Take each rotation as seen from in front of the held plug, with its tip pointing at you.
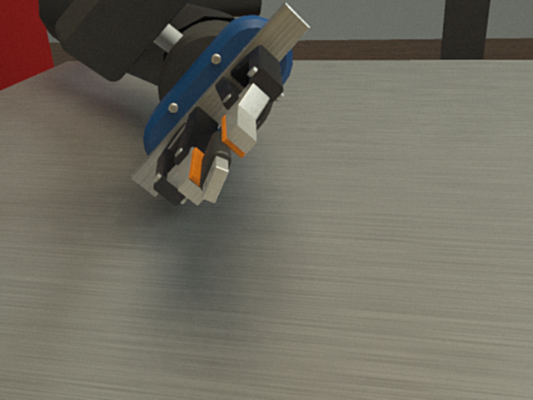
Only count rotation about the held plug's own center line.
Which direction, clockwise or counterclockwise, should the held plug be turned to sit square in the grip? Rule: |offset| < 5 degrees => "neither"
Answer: Clockwise
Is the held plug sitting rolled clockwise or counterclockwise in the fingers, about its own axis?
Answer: Counterclockwise
